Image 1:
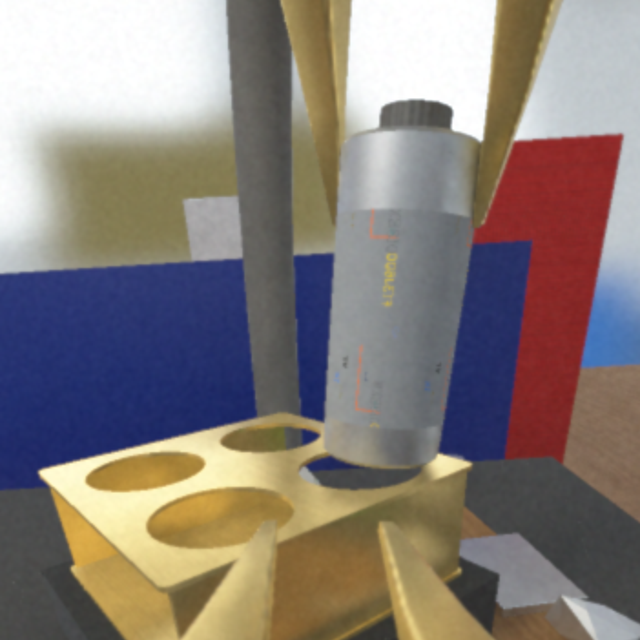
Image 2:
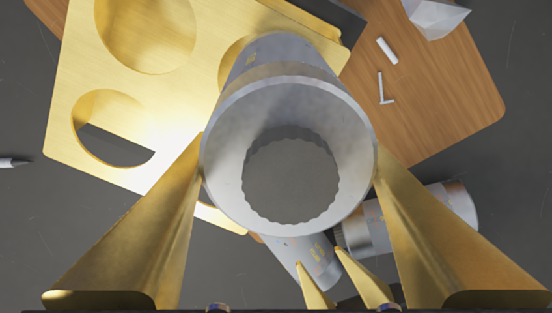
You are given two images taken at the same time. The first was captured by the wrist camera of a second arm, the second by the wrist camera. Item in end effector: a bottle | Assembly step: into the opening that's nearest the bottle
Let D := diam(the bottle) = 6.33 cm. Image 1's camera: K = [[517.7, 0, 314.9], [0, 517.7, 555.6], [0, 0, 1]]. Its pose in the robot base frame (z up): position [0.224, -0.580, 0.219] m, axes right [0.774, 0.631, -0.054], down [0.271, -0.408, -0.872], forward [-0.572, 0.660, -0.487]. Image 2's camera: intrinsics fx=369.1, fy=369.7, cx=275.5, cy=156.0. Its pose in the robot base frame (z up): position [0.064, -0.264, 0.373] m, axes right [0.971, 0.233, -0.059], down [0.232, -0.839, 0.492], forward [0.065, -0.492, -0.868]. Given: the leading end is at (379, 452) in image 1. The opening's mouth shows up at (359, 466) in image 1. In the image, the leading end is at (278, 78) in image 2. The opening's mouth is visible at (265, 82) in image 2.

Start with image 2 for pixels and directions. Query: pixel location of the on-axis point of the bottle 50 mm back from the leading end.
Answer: (281, 98)

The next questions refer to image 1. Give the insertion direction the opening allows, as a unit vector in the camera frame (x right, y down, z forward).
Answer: [0.05, 0.87, 0.49]

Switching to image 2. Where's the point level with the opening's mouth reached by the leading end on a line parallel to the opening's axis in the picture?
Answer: (279, 75)

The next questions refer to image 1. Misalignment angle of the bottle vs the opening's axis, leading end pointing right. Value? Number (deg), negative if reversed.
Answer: -6

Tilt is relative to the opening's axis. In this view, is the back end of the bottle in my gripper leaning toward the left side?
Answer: No

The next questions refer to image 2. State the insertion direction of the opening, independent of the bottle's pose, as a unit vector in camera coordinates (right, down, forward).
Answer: [0.06, -0.49, 0.87]

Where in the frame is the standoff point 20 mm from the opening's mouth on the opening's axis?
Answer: (263, 92)

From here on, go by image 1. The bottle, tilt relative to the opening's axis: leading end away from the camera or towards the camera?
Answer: Towards

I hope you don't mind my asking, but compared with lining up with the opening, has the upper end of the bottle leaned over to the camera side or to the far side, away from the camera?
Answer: Far side

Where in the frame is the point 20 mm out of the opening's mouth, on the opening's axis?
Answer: (359, 431)

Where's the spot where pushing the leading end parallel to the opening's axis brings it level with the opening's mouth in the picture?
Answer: (379, 465)

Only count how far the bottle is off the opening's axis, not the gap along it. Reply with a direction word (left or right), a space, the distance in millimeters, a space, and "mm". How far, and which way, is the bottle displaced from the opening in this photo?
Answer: right 11.2 mm

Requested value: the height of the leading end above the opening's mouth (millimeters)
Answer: 7.2 mm

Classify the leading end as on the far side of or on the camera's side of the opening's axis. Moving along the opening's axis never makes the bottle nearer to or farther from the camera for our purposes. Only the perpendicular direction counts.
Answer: Far side

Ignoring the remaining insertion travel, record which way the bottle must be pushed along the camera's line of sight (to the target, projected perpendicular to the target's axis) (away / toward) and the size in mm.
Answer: Toward, 1.9 mm
